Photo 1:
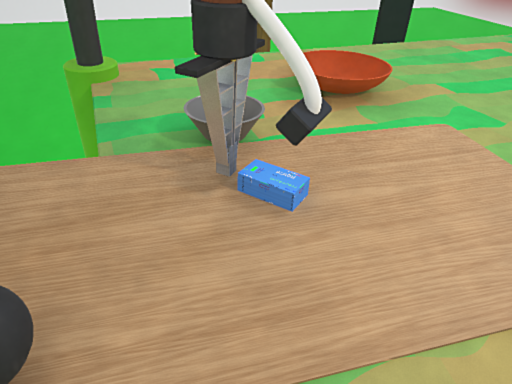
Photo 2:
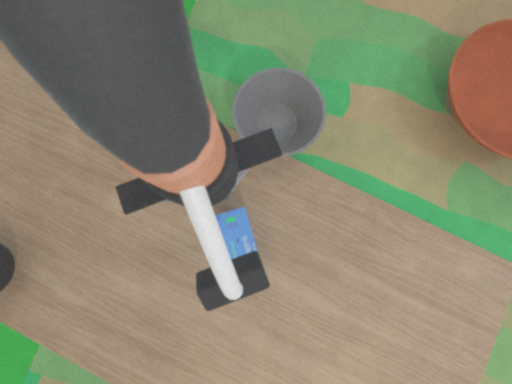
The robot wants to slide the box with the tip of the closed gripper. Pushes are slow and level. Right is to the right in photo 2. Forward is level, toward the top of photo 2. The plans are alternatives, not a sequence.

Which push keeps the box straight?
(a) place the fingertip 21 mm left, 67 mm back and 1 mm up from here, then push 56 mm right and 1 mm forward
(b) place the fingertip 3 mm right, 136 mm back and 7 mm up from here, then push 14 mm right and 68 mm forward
(b)
